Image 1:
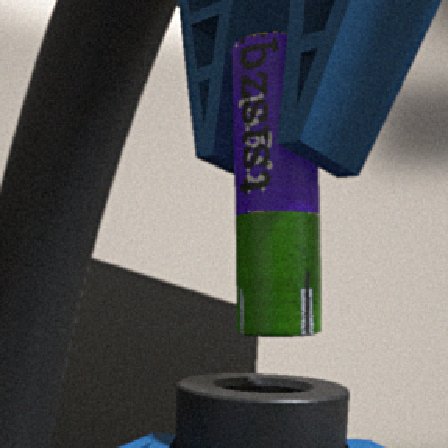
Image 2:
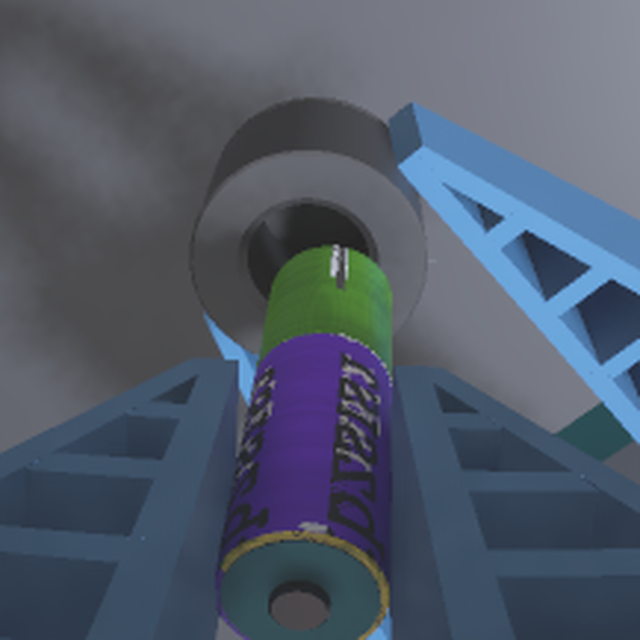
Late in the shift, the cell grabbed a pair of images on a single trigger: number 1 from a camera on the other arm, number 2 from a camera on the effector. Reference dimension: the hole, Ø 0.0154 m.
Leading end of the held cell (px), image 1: (279, 333)
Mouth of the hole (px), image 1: (263, 384)
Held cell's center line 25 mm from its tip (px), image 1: (277, 184)
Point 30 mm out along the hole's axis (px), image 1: (270, 211)
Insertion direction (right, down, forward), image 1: [-0.04, 1.00, 0.04]
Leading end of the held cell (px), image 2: (331, 299)
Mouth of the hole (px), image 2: (307, 264)
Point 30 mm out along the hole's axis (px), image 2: (294, 386)
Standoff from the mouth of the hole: 9.2 mm
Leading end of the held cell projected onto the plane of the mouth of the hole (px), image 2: (333, 266)
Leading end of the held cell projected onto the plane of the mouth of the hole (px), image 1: (276, 387)

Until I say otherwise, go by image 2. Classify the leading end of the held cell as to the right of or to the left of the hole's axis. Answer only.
Right

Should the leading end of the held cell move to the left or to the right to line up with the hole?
Left

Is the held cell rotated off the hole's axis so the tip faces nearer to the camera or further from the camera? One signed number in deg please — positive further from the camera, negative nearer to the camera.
-3

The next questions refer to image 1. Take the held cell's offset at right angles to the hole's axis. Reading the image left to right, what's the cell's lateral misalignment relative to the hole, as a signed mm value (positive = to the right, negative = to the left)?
+2.3 mm

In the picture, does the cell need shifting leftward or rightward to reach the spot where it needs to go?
It needs shifting leftward.
